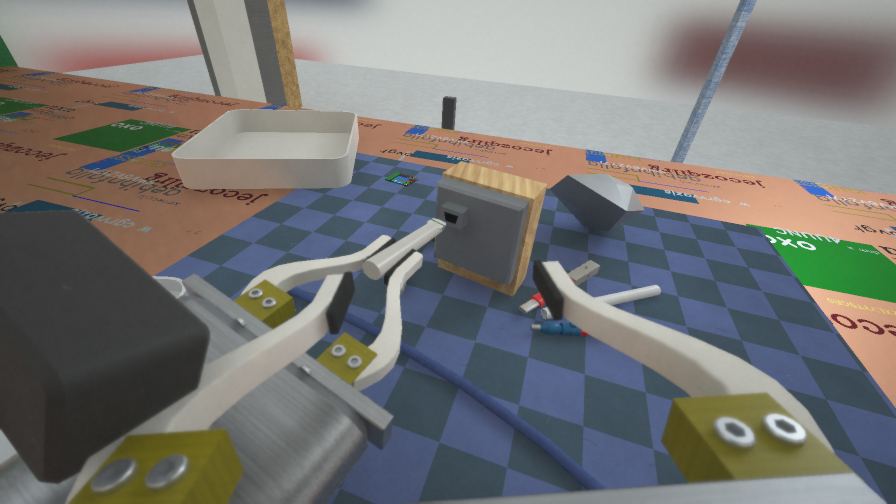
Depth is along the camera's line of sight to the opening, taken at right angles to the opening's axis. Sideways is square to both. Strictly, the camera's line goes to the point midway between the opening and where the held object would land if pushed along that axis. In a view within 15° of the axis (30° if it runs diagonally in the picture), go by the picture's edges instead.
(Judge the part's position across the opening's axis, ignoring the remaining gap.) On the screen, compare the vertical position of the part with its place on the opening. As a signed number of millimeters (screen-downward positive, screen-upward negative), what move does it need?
+1.3 mm
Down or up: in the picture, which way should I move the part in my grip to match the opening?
down
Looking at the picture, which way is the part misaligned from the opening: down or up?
Up
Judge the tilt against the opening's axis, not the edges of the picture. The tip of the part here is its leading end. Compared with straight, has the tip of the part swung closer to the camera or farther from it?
farther
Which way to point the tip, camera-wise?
Toward the camera.
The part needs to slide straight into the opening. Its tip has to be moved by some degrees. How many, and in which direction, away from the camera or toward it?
5.3 degrees, toward the camera.
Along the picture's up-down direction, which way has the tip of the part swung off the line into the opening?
Downward
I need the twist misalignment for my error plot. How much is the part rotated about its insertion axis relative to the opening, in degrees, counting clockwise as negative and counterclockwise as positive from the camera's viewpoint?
-8.3°
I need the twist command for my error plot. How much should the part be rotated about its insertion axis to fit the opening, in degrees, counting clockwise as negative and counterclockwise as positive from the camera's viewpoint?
8.3°
